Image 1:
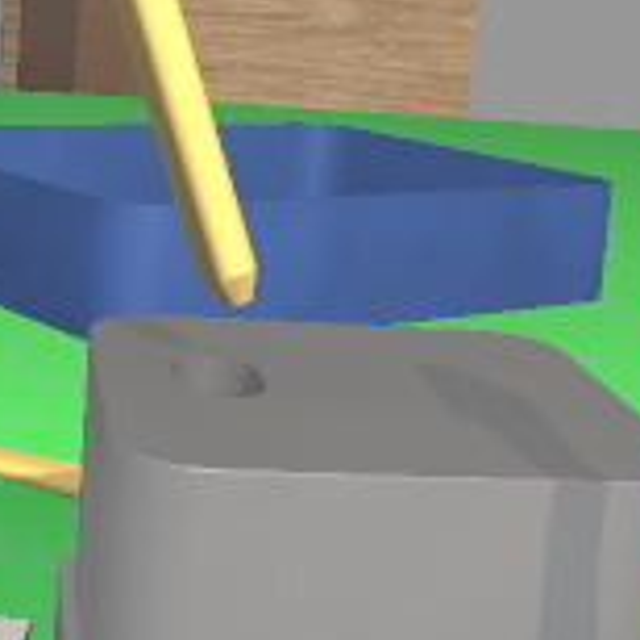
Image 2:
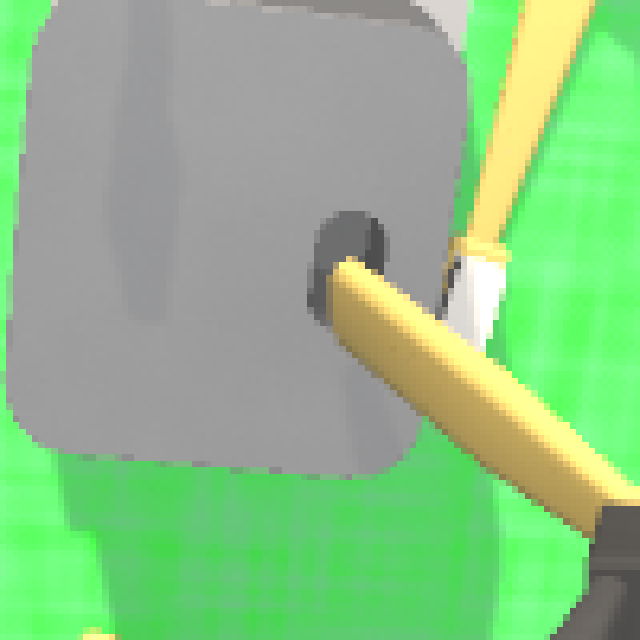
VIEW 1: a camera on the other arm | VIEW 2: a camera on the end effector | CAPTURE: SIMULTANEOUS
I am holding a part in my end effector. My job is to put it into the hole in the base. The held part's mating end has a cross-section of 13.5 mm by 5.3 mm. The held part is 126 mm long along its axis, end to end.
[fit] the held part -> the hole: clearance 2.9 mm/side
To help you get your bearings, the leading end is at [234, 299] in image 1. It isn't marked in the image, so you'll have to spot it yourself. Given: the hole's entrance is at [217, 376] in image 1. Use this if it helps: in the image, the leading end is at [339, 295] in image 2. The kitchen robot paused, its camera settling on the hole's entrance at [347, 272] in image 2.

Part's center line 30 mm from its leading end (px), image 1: [163, 61]
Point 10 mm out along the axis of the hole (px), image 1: [223, 295]
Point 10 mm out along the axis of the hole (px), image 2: [350, 290]
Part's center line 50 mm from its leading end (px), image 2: [497, 422]
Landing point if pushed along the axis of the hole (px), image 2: [336, 278]
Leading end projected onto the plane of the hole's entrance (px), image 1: [228, 374]
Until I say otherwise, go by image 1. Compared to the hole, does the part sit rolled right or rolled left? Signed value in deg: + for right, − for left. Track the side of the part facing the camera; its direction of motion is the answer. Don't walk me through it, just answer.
10
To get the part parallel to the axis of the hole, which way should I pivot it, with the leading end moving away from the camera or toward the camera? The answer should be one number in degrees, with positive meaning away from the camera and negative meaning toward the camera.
-2
